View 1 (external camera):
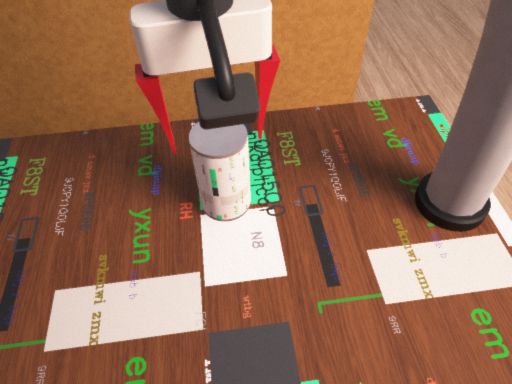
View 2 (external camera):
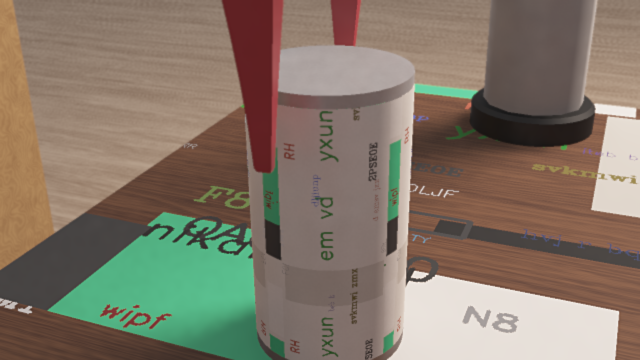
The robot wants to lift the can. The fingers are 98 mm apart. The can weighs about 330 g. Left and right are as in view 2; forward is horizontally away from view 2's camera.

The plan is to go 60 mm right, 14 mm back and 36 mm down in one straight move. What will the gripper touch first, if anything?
Nothing
